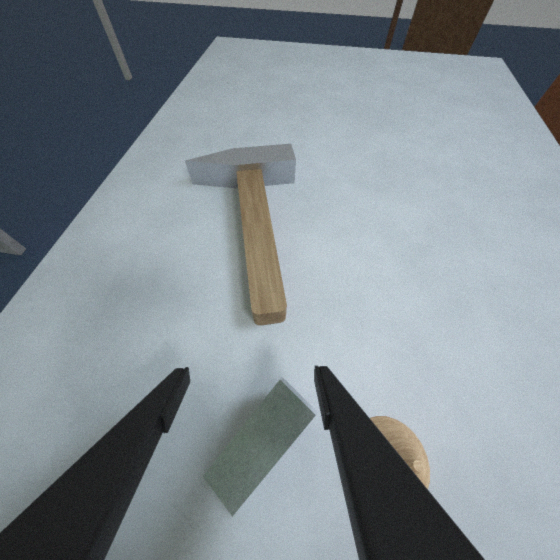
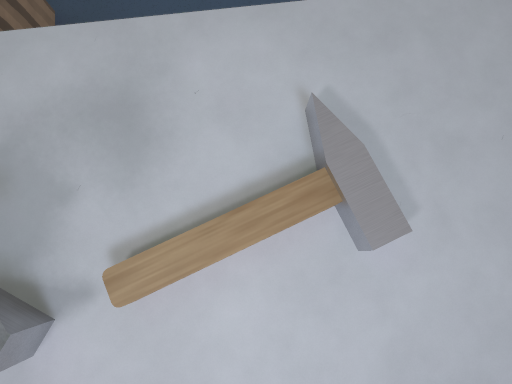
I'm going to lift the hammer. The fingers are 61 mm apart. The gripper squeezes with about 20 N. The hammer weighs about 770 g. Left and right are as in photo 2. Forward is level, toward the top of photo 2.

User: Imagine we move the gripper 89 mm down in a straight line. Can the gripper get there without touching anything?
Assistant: No
